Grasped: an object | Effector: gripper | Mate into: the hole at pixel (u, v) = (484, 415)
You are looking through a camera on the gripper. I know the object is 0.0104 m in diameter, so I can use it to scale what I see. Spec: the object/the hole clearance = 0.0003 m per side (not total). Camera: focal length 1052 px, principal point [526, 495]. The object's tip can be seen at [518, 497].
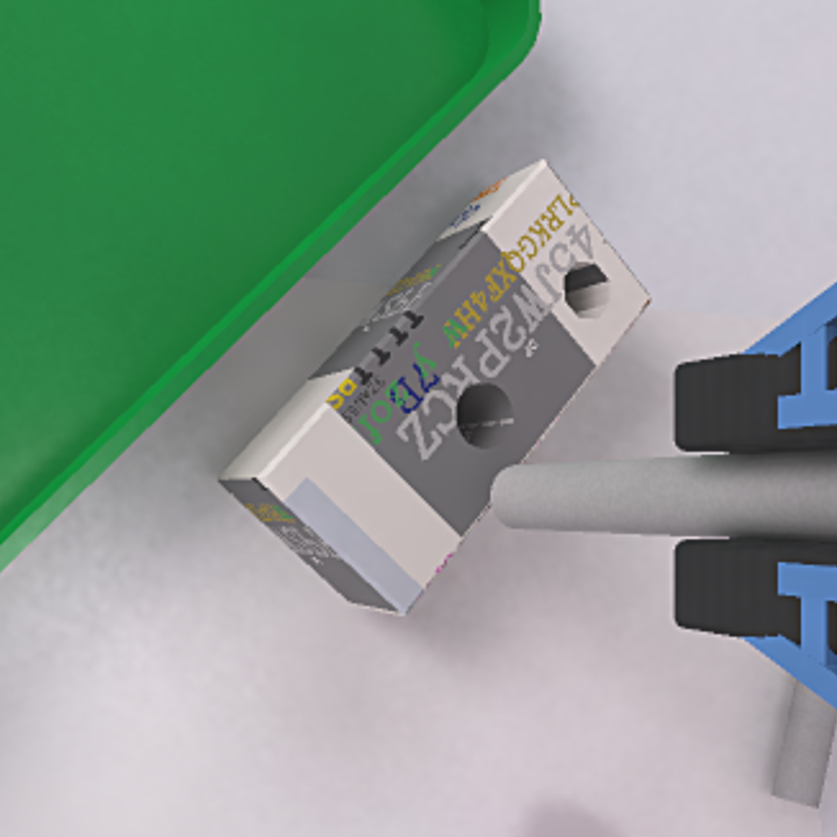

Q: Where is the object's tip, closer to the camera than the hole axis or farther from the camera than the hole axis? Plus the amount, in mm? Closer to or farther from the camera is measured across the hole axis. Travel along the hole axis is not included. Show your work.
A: Tip at [518, 497], hole at [484, 415]
Gap along the axis ≈ 3.3 mm
Pushed straight in, it lands at [507, 497]
Its miss has a component of 16.8 px farther from the camera
Scale that way ≈ 5.25 px/mm
Offset = 16.8 / 5.25 = 3.2 mm
=> 3.2 mm farther
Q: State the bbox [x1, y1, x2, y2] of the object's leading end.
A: [490, 465, 544, 529]
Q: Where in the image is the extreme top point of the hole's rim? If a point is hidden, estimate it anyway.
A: [482, 382]
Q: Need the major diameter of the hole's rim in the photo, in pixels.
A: 67
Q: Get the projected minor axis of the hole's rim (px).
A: 58
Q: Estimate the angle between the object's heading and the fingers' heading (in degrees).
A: 2
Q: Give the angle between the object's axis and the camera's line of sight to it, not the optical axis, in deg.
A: 32
